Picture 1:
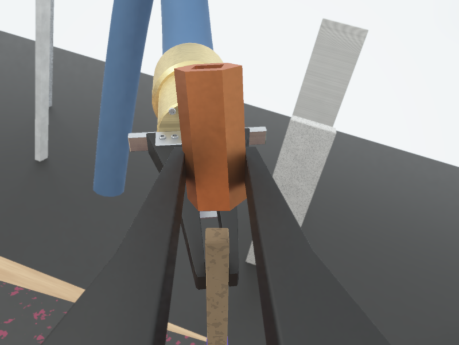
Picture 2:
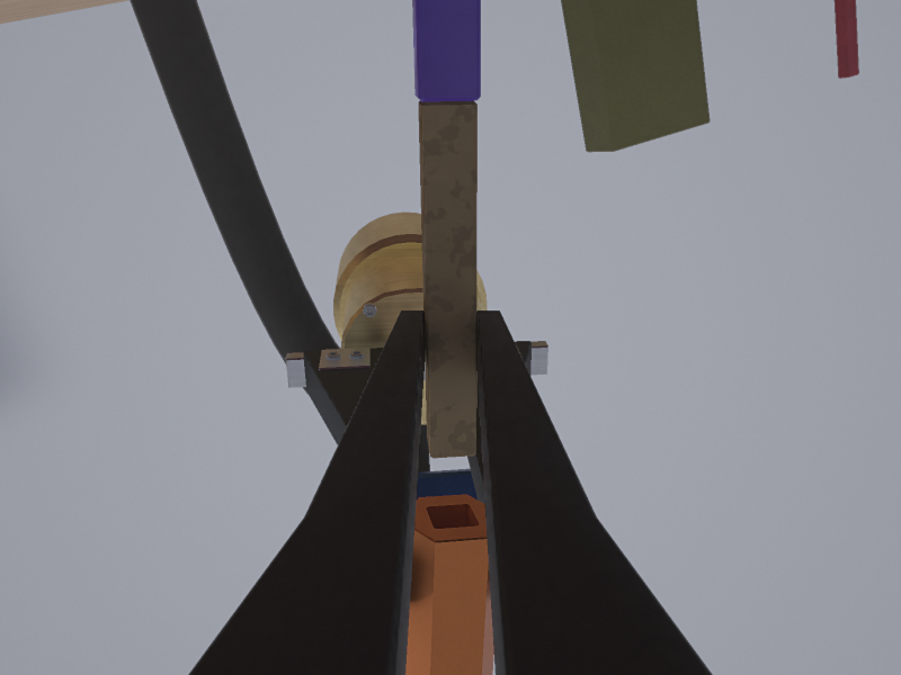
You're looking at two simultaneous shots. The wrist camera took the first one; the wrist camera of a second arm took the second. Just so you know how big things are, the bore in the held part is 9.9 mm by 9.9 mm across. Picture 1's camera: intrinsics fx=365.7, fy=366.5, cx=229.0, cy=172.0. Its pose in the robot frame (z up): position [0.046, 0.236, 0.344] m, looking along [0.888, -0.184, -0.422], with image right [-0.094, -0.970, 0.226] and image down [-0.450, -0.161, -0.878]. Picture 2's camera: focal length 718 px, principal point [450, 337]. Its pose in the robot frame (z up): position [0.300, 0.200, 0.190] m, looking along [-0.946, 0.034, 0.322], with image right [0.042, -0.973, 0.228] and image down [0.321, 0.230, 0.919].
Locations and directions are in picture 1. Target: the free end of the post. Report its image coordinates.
[217, 234]
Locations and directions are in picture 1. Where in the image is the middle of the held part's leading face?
[217, 198]
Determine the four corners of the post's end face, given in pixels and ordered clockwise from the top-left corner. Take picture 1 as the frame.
[207, 228], [227, 227], [227, 241], [206, 241]
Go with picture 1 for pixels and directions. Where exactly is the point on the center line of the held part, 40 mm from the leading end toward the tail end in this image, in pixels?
[209, 92]
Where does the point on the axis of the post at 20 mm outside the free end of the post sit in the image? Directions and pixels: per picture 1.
[217, 192]
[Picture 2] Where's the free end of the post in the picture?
[451, 446]
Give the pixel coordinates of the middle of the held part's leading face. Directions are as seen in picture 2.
[452, 516]
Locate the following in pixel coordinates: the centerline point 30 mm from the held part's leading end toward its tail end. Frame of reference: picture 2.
[446, 636]
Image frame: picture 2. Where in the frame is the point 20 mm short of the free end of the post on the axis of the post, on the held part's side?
[452, 527]
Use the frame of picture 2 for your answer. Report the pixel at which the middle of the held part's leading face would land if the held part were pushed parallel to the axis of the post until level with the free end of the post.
[451, 446]
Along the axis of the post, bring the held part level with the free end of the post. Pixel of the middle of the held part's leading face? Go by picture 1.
[217, 234]
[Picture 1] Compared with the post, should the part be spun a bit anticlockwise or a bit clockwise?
anticlockwise
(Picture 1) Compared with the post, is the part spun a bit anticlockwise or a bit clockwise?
clockwise
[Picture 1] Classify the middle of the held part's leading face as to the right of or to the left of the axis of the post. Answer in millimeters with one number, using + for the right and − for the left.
0.0
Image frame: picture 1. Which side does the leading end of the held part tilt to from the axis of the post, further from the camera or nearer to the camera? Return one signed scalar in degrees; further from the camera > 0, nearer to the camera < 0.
-6.9
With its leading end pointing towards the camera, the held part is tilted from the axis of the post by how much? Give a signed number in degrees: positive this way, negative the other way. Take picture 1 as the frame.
+6.9
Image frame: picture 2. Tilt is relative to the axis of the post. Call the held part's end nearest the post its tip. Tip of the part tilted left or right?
Right
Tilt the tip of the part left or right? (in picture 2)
Left
